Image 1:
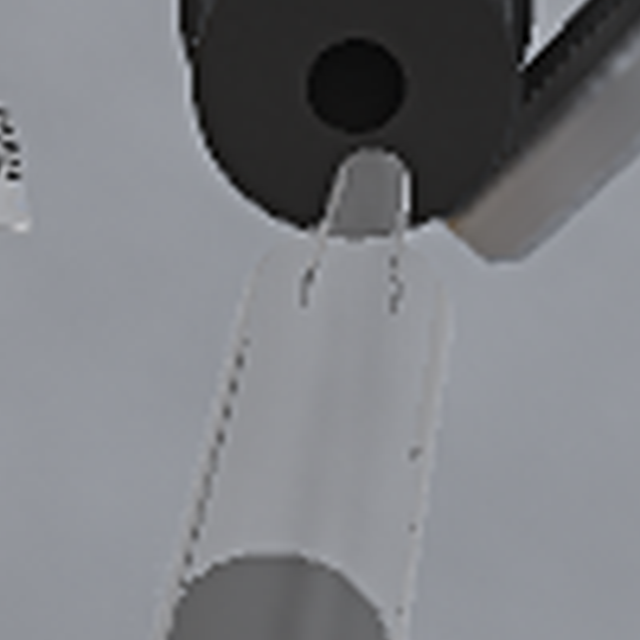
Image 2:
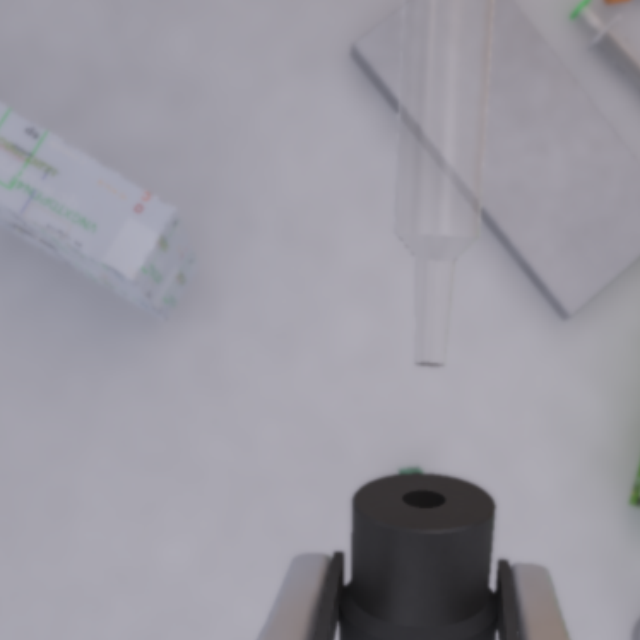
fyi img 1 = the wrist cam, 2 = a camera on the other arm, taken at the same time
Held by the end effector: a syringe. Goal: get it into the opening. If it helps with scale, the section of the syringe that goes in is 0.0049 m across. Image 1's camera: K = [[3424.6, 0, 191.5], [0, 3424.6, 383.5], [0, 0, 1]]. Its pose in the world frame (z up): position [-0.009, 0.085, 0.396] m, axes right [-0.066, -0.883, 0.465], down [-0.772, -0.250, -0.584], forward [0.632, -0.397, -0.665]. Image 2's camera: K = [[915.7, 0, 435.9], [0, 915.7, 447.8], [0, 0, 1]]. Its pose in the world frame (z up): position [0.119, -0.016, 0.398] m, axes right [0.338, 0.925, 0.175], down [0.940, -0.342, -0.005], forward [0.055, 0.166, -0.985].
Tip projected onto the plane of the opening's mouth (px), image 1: x=372, y=73
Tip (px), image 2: x=429, y=364
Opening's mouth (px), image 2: x=424, y=499
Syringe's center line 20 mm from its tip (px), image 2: x=438, y=200
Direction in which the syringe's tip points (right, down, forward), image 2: [-0.05, 0.97, 0.23]
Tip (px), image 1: x=374, y=182
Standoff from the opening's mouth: 19 mm
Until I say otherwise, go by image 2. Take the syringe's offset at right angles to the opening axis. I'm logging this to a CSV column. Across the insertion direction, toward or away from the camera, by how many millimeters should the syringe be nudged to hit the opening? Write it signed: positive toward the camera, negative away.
-1
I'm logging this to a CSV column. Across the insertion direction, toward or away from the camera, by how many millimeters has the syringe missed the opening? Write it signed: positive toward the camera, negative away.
1
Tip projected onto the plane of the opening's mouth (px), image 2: x=423, y=502
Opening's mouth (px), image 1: x=356, y=86
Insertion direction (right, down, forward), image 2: [-0.05, 0.93, 0.35]
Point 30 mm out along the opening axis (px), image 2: x=435, y=277
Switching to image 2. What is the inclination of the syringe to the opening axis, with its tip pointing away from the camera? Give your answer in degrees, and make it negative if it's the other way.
-8
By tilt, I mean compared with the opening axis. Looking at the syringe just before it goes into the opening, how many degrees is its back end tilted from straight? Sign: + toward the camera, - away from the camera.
-8°
